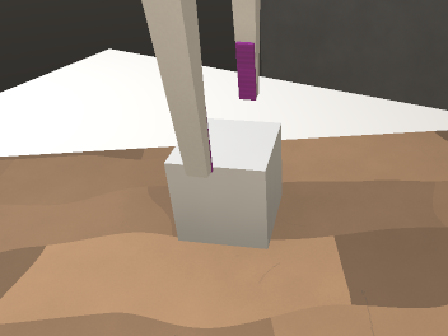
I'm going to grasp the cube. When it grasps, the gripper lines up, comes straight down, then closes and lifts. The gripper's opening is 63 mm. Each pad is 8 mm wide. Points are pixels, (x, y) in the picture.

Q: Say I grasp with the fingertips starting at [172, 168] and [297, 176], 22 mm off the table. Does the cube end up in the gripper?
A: Yes
